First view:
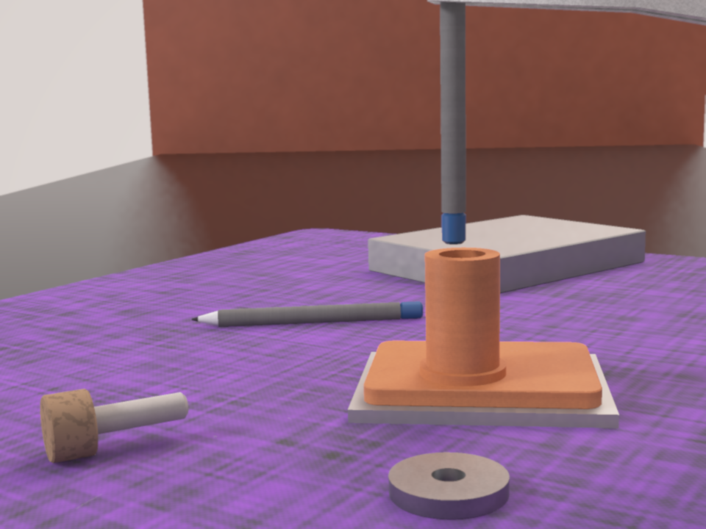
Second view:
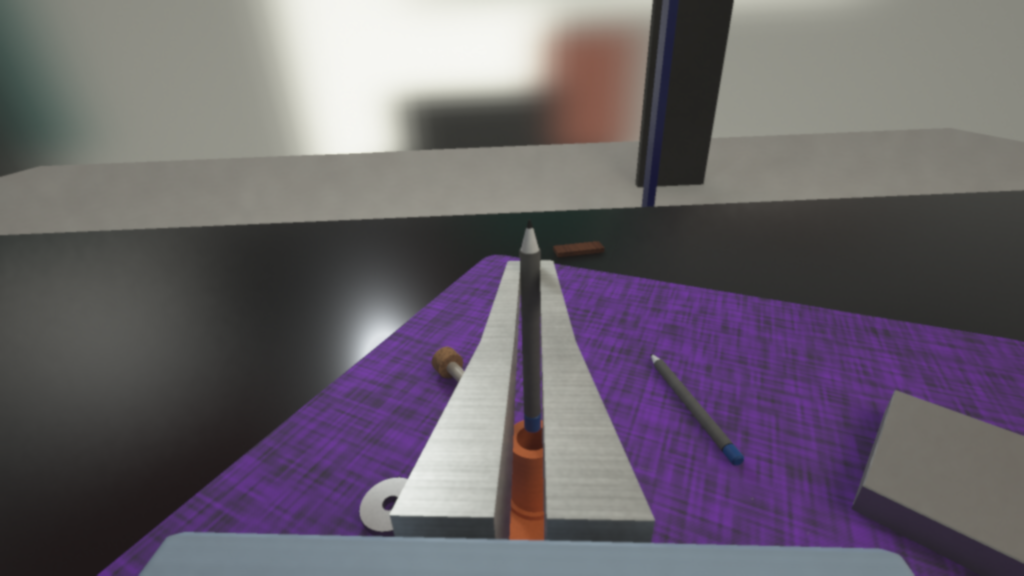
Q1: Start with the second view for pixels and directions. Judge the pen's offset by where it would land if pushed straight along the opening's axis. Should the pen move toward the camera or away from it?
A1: toward
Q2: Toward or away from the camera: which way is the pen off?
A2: Away from the camera
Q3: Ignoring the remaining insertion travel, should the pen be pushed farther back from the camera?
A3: No.
